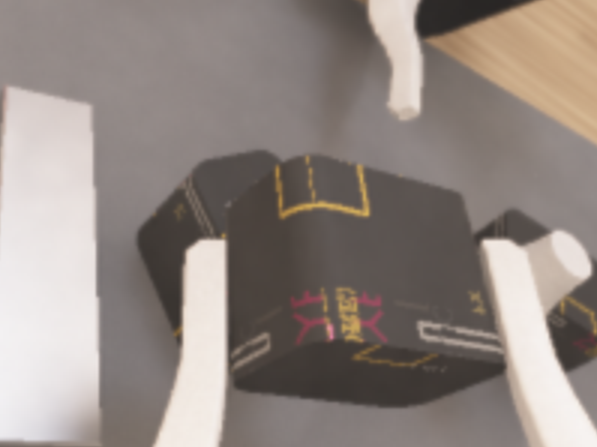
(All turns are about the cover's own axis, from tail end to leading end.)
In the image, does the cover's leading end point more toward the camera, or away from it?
Away
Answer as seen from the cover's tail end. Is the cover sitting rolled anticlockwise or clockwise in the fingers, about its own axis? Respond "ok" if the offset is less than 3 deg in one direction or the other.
Clockwise
